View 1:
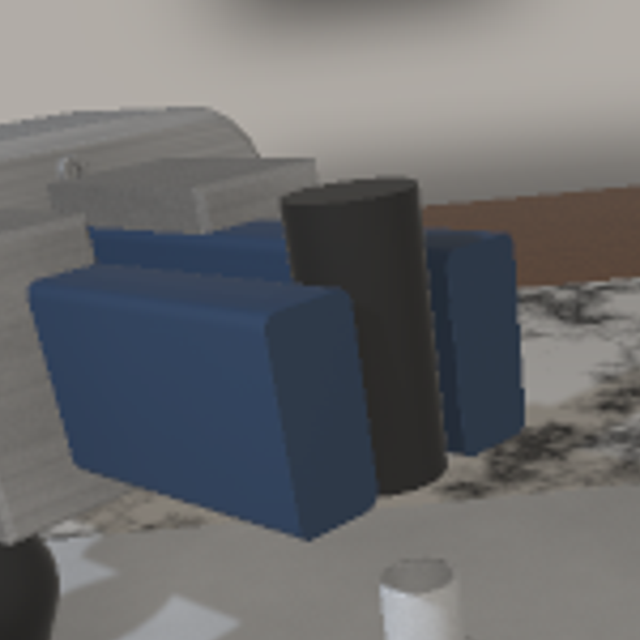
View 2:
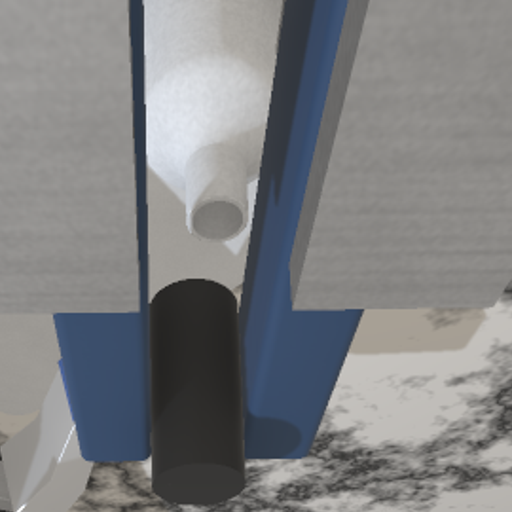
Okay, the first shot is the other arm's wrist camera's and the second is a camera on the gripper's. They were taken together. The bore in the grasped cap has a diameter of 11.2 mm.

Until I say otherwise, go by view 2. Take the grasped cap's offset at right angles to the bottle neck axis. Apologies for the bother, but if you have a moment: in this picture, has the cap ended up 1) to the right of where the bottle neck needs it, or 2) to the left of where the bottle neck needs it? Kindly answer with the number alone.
2
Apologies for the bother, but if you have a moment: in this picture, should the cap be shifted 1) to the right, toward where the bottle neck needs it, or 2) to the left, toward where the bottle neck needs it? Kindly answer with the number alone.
1
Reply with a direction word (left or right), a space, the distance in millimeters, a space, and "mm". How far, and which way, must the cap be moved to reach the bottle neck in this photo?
right 4.5 mm
